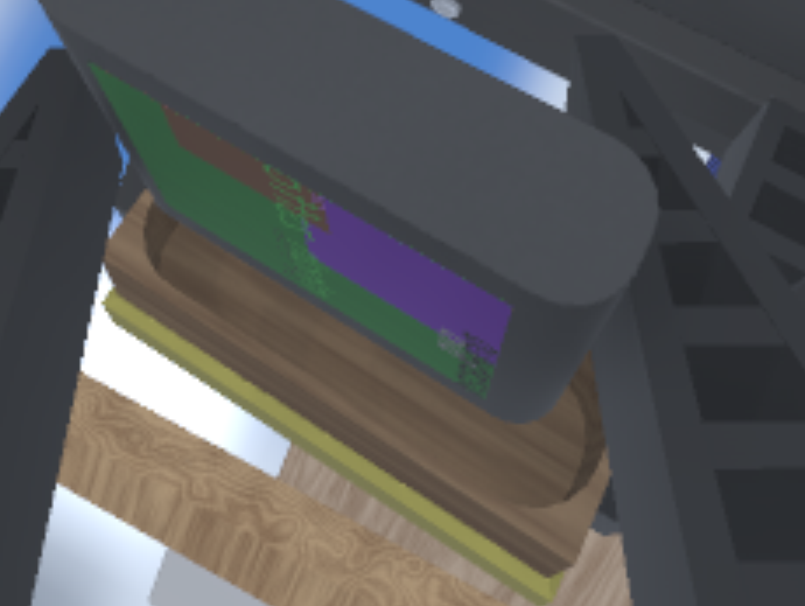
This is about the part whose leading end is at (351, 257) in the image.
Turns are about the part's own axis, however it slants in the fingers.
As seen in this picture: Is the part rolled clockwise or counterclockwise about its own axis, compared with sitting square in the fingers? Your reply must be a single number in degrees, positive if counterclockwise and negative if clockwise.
-31.1

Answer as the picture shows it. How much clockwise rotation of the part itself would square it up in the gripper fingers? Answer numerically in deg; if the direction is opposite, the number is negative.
-31.1

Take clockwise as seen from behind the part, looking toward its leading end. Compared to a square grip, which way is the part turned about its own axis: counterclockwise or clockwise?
Clockwise
